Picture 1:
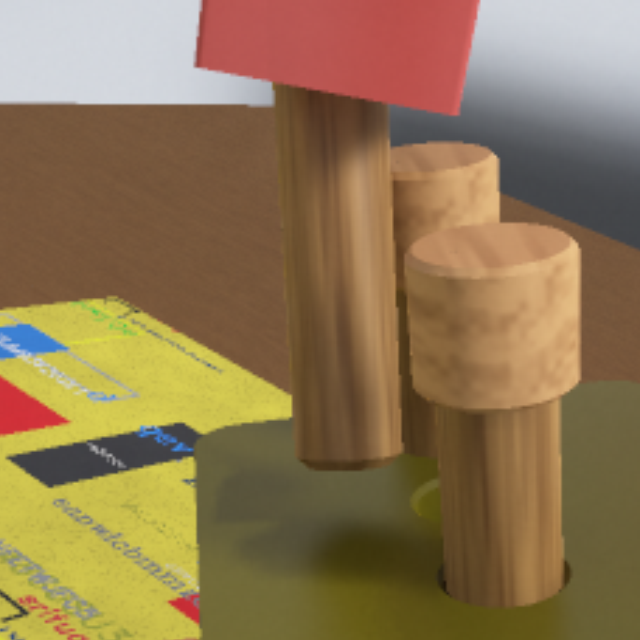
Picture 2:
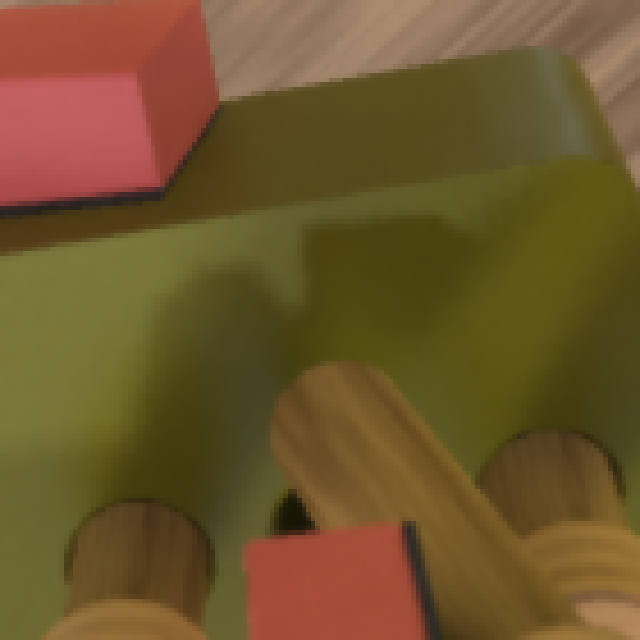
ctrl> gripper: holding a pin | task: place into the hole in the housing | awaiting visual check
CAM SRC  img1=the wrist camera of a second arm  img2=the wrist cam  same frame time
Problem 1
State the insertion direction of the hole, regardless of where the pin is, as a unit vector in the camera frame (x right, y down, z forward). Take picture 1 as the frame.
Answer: [0.07, 0.87, 0.49]
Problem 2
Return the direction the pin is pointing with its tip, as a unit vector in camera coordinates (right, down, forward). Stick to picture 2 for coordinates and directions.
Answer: [-0.32, -0.43, 0.85]
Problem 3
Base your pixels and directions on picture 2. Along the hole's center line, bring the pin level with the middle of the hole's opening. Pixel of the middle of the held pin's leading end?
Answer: [331, 395]
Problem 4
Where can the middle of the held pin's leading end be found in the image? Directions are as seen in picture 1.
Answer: [349, 464]
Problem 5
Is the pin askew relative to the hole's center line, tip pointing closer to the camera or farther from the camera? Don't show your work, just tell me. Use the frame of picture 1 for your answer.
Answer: closer
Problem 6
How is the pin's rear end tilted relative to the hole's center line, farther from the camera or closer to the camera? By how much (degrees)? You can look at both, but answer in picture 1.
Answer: farther, 15.4 deg
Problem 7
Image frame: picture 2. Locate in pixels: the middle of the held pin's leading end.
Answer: [332, 419]
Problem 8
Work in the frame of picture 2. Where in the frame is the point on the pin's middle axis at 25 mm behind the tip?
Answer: [466, 604]
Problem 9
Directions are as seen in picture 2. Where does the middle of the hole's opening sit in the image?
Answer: [344, 531]
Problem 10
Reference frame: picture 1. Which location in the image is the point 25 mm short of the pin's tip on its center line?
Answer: [332, 142]
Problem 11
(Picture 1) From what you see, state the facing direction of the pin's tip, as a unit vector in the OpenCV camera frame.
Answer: [0.04, 0.97, 0.25]
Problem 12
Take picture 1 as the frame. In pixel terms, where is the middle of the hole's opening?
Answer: [470, 497]
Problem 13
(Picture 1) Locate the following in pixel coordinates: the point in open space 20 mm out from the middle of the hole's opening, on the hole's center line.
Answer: [458, 259]
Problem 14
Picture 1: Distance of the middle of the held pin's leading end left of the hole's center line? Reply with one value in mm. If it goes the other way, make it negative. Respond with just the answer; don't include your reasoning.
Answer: 9.8
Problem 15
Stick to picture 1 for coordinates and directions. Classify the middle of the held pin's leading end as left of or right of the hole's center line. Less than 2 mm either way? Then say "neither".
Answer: left
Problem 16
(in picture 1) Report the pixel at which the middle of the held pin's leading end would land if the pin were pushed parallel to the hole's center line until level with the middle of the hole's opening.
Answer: [353, 507]
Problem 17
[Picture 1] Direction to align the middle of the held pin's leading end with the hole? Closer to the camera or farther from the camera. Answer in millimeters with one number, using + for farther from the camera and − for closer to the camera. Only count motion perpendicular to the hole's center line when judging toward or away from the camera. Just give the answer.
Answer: 0.2
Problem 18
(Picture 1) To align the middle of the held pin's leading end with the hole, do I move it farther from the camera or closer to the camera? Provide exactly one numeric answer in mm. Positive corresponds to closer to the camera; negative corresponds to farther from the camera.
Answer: -0.2
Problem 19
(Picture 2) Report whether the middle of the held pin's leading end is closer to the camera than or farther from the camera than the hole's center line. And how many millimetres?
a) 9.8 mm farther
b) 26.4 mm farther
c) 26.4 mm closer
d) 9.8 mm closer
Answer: d
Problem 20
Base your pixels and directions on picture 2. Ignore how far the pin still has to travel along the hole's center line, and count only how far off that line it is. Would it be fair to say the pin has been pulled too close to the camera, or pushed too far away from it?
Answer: pulled
